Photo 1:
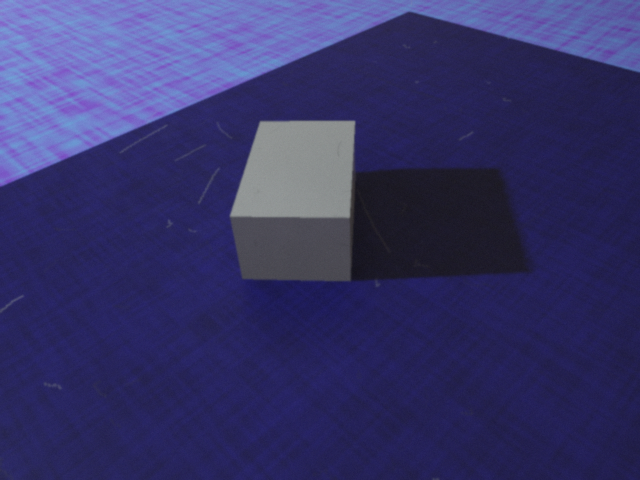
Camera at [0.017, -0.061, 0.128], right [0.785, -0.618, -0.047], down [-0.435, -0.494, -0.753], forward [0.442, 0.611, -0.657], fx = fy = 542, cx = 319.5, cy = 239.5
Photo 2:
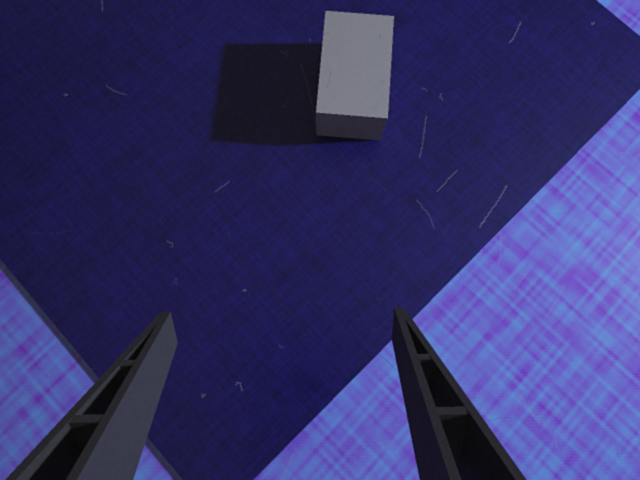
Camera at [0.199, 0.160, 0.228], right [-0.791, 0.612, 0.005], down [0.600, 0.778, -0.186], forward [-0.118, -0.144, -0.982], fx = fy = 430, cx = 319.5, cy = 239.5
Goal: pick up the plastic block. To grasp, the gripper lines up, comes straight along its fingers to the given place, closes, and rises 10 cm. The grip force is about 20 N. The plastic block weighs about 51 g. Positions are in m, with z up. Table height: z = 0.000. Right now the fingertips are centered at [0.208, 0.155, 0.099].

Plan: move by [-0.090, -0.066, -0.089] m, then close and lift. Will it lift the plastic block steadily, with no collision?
Yes.

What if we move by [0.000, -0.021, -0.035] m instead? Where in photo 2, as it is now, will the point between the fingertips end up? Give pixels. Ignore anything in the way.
[258, 280]

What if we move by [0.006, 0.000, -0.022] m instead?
[274, 336]

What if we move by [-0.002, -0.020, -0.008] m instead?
[252, 271]

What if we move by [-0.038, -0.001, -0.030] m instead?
[368, 259]

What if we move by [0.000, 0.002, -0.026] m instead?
[292, 329]

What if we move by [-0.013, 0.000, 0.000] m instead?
[317, 299]

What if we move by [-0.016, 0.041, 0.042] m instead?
[464, 446]

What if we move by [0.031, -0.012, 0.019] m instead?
[146, 366]
